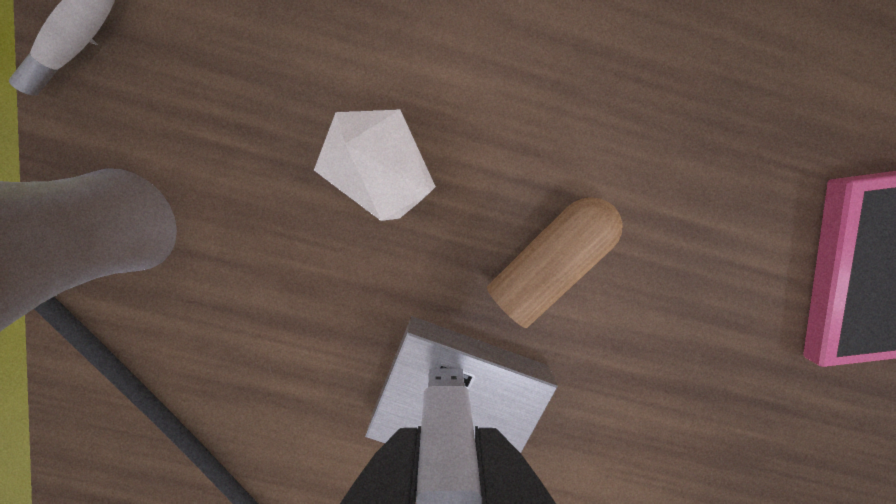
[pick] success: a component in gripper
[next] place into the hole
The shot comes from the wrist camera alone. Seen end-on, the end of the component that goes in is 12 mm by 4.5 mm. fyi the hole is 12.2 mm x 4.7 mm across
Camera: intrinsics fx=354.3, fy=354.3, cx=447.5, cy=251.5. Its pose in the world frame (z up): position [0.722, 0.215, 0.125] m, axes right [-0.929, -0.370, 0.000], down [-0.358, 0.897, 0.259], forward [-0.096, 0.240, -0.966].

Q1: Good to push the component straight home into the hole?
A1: No. Turn the component 21.7 degrees clockwise, as seen from its back end. Shift the component 3 mm right and 1 mm away from the camera. Then guide it straight in.

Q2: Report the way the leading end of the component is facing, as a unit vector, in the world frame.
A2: [0.02, 0.00, -1.00]

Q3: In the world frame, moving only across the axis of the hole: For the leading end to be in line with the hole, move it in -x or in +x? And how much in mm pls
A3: -x, 3 mm

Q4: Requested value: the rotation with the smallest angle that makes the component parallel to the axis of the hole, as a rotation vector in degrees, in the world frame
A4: [0, 1, 0]
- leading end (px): (445, 373)
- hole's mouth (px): (454, 376)
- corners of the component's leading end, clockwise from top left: (428, 368), (462, 367), (462, 378), (429, 379)
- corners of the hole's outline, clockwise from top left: (441, 365), (472, 376), (467, 387), (436, 376)
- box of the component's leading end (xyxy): [428, 367, 462, 379]
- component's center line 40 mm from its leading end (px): (448, 470)
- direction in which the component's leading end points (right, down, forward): [-0.02, -0.27, 0.96]
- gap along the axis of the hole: 0 mm
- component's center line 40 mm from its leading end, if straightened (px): (444, 469)
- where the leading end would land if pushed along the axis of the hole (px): (445, 373)
